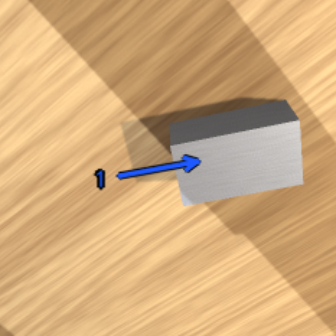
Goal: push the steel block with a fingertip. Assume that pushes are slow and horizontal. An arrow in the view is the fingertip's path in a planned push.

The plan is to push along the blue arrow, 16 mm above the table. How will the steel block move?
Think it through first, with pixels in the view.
The push goes from [119, 175] to [197, 161].
In the view, it goes mostly right.
The center of mass is at [234, 152].
The push's line passes through the center of mass.
Pushing right, through the center of mass, slides it with almost no turn.
Answer: It slides along with almost no turn.
